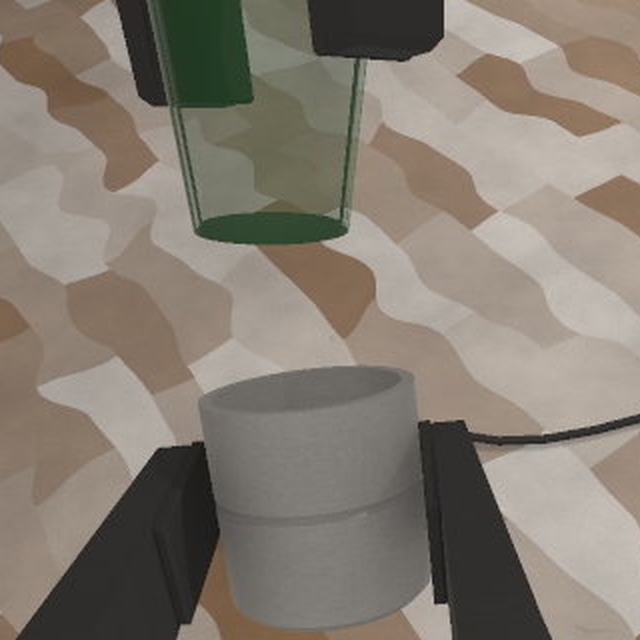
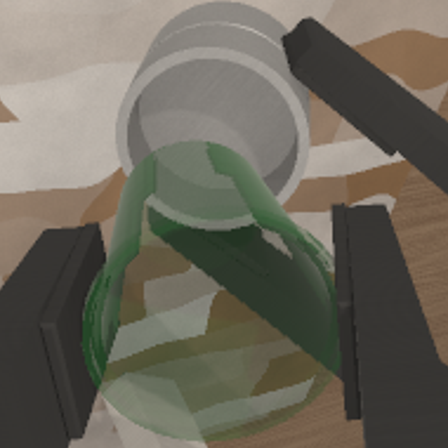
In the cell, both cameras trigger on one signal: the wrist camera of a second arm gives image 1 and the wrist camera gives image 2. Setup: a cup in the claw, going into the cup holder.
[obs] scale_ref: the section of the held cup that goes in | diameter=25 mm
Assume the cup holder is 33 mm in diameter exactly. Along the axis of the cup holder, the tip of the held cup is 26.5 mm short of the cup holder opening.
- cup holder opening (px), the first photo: (306, 387)
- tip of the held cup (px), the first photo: (272, 229)
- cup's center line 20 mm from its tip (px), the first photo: (265, 94)
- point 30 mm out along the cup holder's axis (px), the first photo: (282, 205)
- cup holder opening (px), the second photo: (212, 142)
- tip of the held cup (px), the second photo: (193, 209)
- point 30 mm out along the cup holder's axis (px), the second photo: (197, 208)
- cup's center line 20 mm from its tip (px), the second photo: (205, 266)
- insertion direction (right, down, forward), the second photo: [-0.01, -0.48, 0.88]
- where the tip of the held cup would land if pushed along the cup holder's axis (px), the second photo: (207, 152)
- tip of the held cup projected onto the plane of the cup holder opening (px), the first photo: (294, 389)
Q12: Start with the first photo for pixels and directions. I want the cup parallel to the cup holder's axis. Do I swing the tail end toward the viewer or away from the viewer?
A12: away
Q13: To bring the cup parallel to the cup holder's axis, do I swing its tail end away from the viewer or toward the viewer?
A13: away
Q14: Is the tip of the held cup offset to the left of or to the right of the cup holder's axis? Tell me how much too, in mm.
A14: 2.2 mm left
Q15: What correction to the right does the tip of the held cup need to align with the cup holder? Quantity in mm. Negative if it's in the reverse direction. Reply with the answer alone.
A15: 2.2
